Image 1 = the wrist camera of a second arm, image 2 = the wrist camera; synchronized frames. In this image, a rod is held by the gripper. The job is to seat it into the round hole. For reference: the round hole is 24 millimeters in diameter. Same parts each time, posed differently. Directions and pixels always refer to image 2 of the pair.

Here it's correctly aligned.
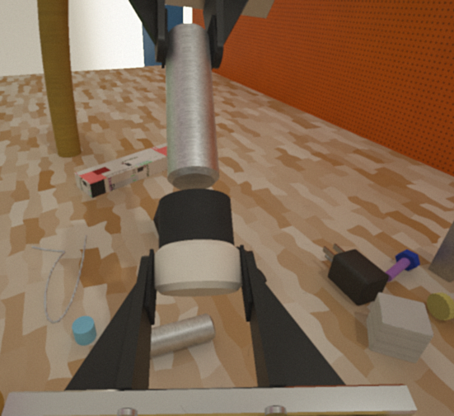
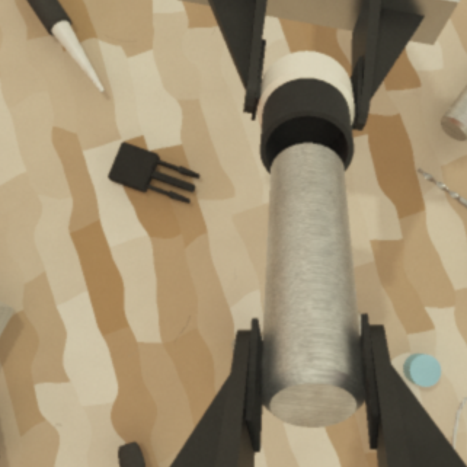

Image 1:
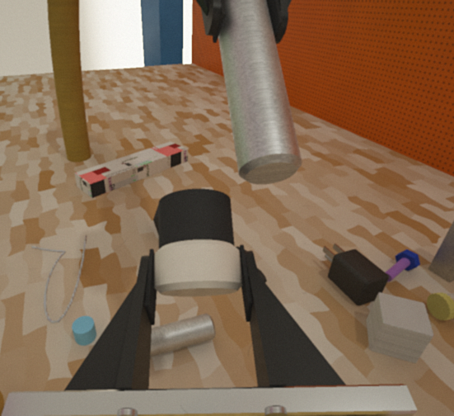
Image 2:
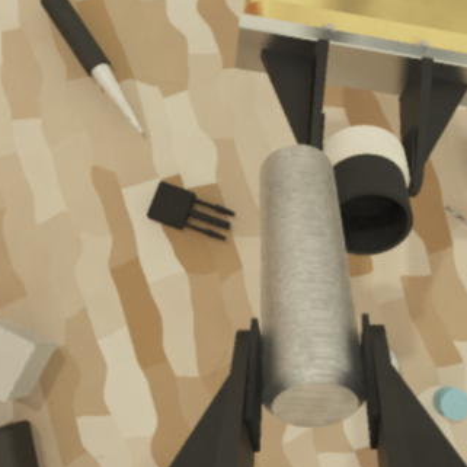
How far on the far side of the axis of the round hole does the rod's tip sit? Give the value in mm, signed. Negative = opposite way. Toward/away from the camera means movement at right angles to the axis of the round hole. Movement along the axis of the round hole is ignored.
-24.2

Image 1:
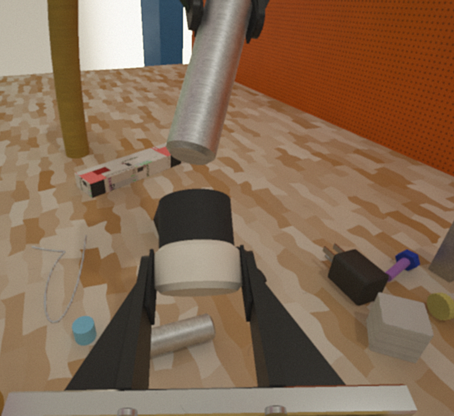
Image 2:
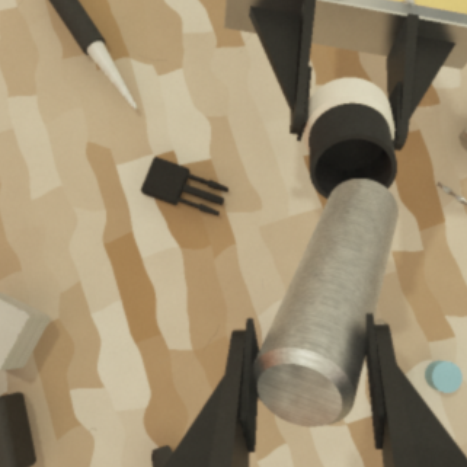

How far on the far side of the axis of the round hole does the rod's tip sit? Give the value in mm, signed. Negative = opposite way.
-1.1
